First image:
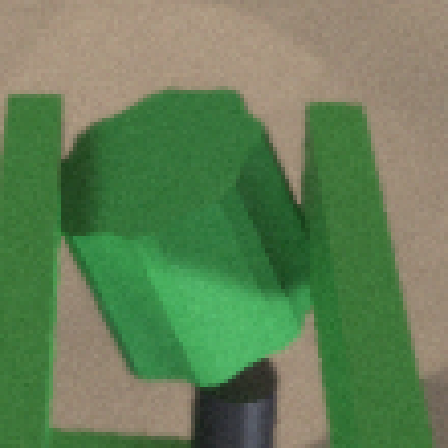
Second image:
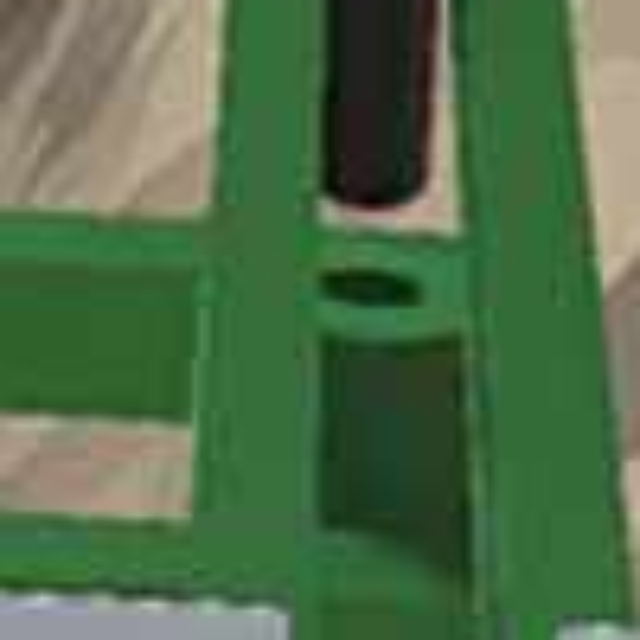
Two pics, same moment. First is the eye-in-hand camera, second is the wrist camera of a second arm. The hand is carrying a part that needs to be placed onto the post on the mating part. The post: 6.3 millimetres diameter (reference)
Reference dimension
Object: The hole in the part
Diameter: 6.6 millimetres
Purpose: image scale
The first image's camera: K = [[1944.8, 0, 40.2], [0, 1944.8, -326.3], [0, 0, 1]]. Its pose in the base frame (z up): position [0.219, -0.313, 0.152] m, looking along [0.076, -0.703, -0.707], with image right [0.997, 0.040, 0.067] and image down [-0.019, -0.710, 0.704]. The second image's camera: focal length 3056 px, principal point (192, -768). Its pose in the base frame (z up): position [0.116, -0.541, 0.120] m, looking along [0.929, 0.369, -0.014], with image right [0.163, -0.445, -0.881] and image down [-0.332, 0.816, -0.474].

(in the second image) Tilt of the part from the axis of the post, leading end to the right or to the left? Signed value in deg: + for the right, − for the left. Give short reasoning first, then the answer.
Leading end at (371, 287)
10 mm back along its center line: (358, 492)
If it were straight, that would be at (361, 449)
The difference has a component of 1.0 px to the left
At about 19.97 px/mm, that's 1.0 / 19.97 = 0.1 mm
Its rear end leans asin(0.1 / 10) = 1° that way, so its leading end points to the right
Answer: 1
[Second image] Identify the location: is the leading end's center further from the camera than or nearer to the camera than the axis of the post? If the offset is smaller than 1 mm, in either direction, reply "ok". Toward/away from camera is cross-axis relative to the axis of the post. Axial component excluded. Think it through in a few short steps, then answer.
The second image: leading end at (371, 287), post at (367, 170)
The first image: leading end at (219, 304), post at (236, 375)
Let g be the gap along the axis, d the offset away from the second image's camera, and s the offset to the right in the second image
s ≈ 0.6 mm
In the second image it looks 5.5 mm out along the axis: 0.8 g - 0.6 d = 5.5
In the first image it looks -1.5 mm across the axis (right is positive): 0.99 d - 0.13 s = -1.5
Solving: g = 5.8 mm, d = -1.4 mm
Answer: nearer
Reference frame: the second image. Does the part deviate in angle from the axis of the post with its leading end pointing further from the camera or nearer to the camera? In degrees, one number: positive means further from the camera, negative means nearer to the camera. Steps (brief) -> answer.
Leading end at (371, 287)
10 mm back along its center line: (358, 492)
If it were straight, that would be at (361, 449)
The difference has a component of 55.6 px nearer to the camera
At about 14.28 px/mm, that's 55.6 / 14.28 = 3.9 mm
Its rear end leans asin(3.9 / 10) = 23° that way, so its leading end points further from the camera
Answer: 23
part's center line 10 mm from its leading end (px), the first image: (170, 198)
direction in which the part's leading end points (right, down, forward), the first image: [0.38, 0.87, 0.32]
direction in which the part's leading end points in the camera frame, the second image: [0.07, -1.00, 0.05]
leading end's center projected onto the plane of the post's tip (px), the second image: (377, 189)
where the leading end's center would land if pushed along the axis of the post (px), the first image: (216, 370)
